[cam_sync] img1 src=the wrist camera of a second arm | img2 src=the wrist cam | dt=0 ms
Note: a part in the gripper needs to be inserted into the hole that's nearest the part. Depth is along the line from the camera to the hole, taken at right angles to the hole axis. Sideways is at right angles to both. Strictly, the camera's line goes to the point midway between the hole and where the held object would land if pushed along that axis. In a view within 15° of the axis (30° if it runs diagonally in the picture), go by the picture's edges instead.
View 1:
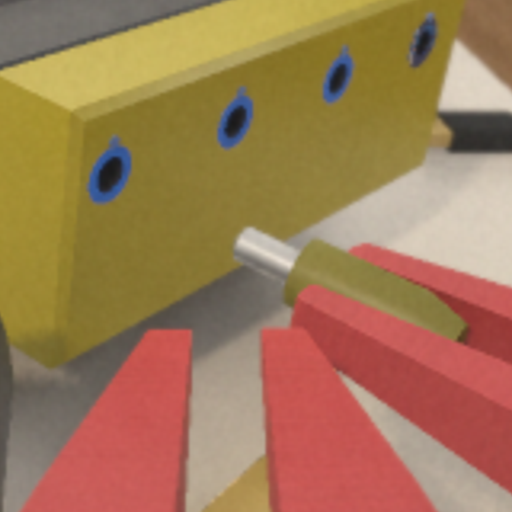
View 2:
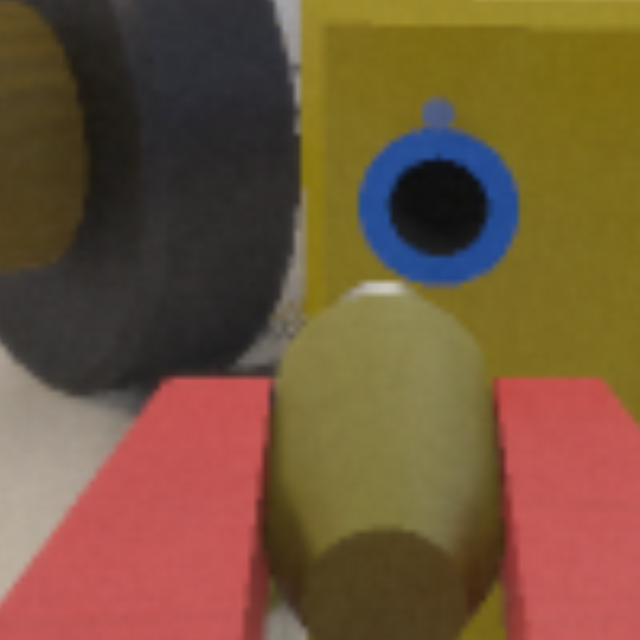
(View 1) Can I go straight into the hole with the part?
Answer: Not yet. Tilt the part's tail end 8.2 degrees toward the viewer, pivoting on its tip. Then guide it straight in.
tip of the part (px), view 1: [238, 241]
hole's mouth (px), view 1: [110, 174]
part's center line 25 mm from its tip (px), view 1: [385, 312]
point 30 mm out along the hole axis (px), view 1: [257, 251]
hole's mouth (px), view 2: [438, 207]
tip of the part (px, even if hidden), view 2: [382, 323]
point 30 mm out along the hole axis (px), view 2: [373, 343]
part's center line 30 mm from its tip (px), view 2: [384, 545]
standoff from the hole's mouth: 26.4 mm
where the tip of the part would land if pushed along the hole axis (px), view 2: [438, 206]
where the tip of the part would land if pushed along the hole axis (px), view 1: [110, 174]
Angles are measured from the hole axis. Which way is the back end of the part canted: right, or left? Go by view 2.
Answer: It's canted right.
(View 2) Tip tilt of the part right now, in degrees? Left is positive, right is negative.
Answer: +8.3°
